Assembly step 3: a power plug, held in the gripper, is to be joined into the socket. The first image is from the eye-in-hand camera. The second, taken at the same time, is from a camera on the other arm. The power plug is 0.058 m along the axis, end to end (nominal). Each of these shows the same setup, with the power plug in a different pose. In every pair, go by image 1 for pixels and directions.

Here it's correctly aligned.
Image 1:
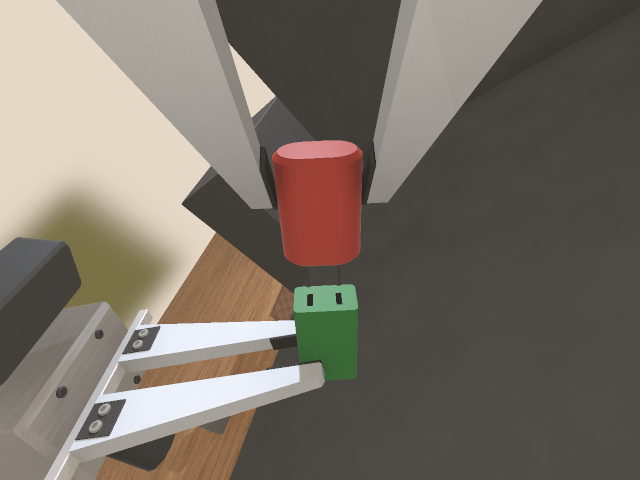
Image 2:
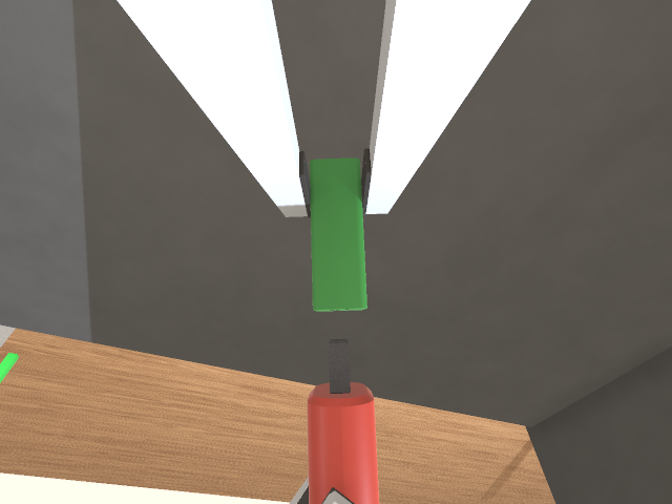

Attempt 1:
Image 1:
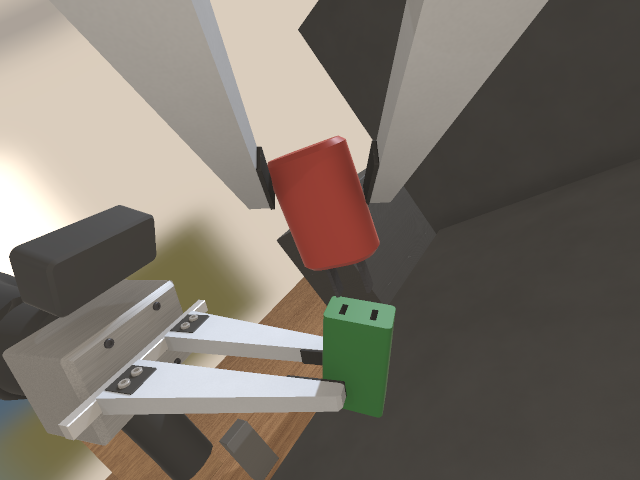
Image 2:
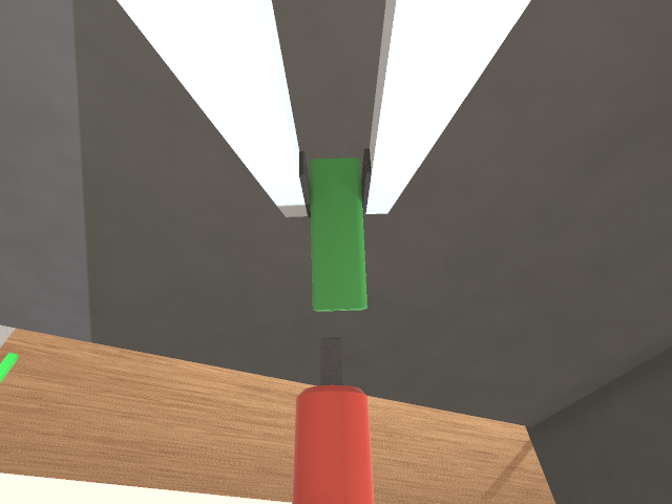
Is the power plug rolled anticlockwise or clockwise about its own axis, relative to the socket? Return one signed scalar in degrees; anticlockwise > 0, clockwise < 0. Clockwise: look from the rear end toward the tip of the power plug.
-1.2
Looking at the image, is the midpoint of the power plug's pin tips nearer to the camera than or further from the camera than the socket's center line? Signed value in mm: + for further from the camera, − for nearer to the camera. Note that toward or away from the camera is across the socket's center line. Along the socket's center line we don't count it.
-2.1
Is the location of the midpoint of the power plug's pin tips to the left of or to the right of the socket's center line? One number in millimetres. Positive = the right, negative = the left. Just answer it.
-1.9
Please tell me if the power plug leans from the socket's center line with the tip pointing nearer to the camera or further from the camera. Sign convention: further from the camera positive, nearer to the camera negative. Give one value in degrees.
-3.1
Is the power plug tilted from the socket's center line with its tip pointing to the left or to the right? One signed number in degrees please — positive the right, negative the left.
21.2
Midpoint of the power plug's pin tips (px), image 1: (355, 291)
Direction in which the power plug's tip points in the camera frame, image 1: [0.34, 0.89, 0.29]

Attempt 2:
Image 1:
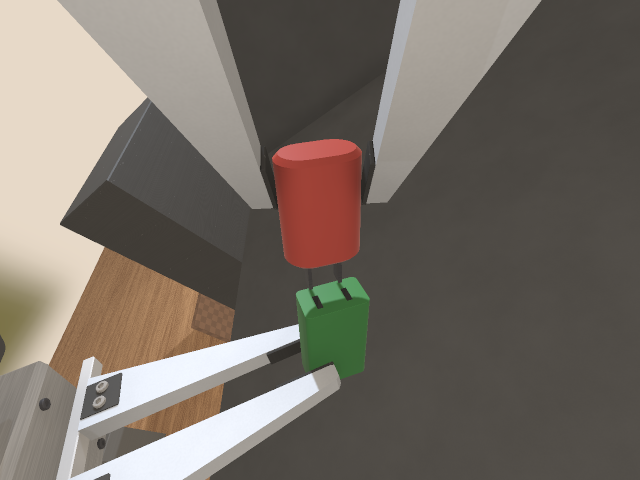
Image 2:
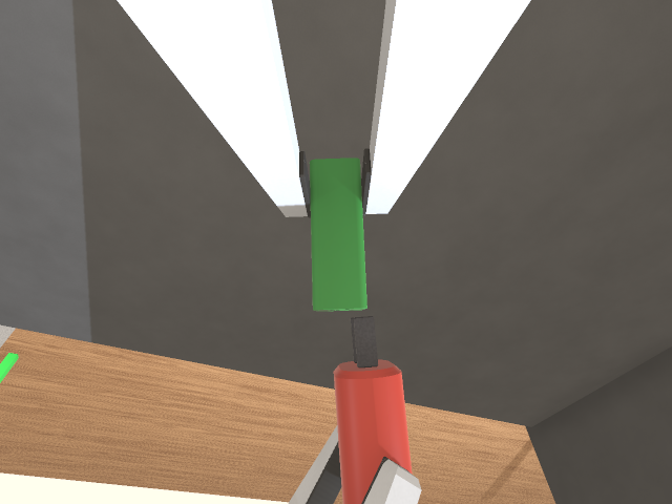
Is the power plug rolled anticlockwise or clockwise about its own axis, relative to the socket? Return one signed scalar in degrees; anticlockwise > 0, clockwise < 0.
-2.9
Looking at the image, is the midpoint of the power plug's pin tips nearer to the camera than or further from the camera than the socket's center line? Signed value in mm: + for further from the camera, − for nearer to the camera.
7.0
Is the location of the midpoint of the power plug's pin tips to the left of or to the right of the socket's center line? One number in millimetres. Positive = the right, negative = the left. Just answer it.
-3.4
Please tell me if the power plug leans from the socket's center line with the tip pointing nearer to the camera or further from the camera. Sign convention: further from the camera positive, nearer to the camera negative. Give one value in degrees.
-2.2
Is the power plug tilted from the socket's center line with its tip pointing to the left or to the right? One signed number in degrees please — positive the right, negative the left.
1.0
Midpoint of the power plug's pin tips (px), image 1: (323, 282)
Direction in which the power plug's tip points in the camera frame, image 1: [0.04, 0.83, 0.55]
